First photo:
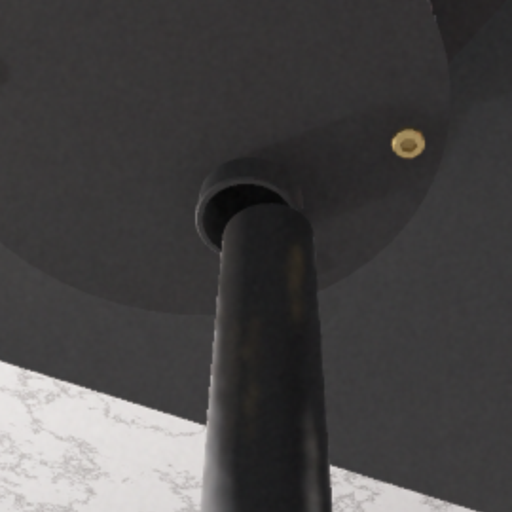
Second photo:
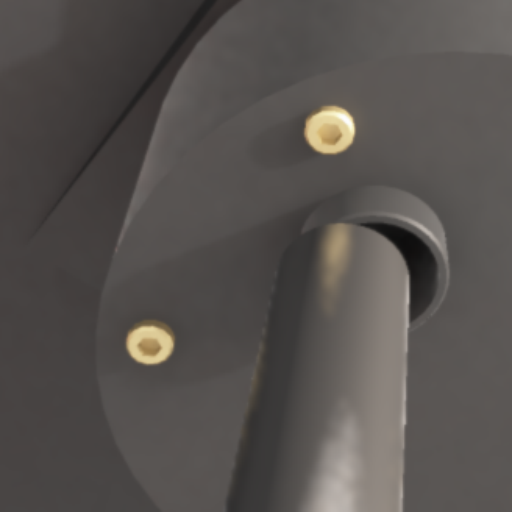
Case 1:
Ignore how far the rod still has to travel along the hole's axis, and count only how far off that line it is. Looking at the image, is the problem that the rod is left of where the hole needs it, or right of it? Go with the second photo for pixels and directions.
It's left of it.

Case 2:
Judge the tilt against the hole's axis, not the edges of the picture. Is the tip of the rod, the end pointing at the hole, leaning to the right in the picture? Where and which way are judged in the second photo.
Yes

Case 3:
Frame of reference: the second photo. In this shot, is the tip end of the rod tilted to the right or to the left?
It's tilted to the right.

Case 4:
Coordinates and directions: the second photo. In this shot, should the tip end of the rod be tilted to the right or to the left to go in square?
It should be tilted to the left.

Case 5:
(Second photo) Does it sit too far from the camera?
No.

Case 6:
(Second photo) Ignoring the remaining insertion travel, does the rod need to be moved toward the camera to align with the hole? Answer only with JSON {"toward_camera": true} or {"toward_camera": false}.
{"toward_camera": false}

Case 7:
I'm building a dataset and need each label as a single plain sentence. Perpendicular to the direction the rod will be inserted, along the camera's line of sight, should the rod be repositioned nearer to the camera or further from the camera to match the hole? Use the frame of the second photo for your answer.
It should be repositioned further from the camera.

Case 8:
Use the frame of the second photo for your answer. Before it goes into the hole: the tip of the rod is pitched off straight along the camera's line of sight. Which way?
Away from the lens
